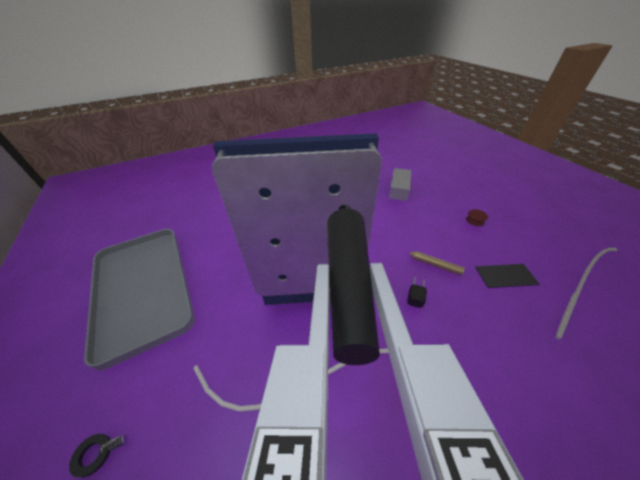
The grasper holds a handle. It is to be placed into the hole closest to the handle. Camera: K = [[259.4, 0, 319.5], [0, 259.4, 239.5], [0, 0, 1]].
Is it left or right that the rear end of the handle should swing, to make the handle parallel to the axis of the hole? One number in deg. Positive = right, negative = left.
4
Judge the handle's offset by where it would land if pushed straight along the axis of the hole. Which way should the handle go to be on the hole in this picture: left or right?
left
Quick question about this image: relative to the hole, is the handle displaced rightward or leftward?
It's displaced rightward.
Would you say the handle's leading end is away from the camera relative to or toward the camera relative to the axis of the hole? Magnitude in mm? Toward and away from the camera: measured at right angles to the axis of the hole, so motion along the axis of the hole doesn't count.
Away, 3 mm
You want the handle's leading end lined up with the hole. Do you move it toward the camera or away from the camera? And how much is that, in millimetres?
Toward, 3 mm
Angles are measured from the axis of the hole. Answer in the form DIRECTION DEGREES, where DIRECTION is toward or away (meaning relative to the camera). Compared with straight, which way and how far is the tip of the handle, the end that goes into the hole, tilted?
away 5
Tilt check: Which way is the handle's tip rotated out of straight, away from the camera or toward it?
The tip is rotated 5° away from the camera.
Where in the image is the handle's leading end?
(344,209)
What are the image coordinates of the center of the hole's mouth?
(334,189)
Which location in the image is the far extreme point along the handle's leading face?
(345,214)
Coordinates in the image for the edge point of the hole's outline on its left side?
(328,190)
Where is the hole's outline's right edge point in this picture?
(340,188)
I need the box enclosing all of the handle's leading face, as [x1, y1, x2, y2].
[338, 204, 350, 214]
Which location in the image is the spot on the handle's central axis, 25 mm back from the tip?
(346,229)
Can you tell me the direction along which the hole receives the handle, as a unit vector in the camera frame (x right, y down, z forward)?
[-0.06, -0.70, 0.71]
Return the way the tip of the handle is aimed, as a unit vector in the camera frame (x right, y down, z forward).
[0.02, -0.65, 0.76]
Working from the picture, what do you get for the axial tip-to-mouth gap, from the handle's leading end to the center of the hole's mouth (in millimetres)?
25 mm
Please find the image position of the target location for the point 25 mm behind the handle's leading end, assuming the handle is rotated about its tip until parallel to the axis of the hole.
(348,230)
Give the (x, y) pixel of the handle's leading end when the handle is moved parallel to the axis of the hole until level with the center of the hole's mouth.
(340,191)
